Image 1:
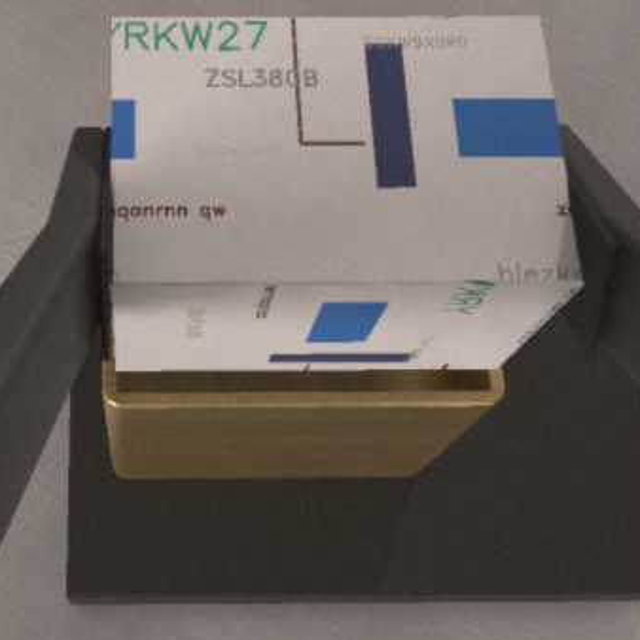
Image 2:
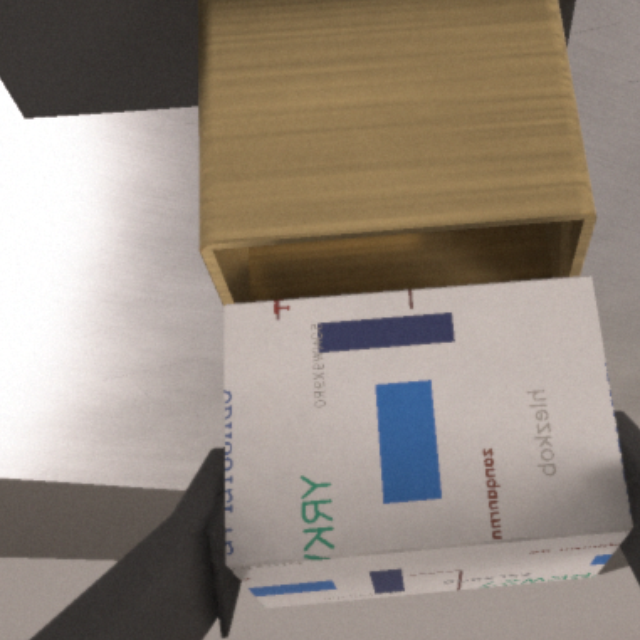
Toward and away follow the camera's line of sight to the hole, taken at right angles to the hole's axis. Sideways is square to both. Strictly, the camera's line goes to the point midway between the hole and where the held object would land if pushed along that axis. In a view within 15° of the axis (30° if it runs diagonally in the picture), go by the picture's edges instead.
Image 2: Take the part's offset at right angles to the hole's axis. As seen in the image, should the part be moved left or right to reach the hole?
Left
